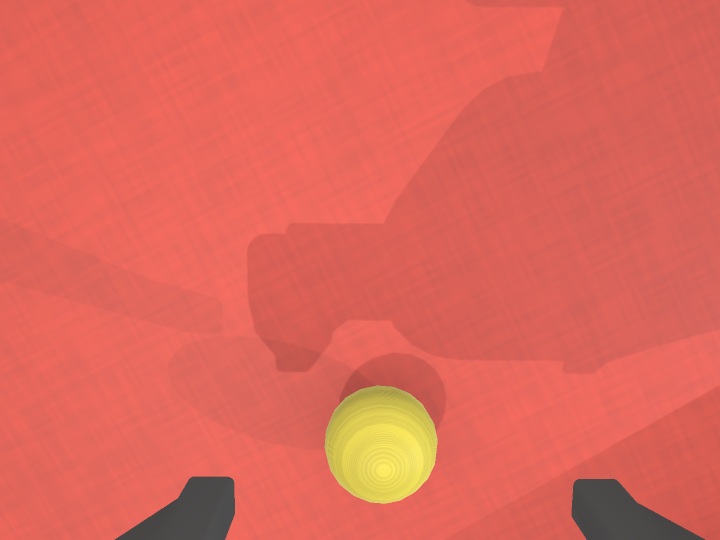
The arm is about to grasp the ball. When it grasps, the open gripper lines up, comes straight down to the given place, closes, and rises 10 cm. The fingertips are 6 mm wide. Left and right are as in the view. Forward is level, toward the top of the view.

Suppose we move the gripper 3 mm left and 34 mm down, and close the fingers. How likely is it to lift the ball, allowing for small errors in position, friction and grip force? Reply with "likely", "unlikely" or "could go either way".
likely
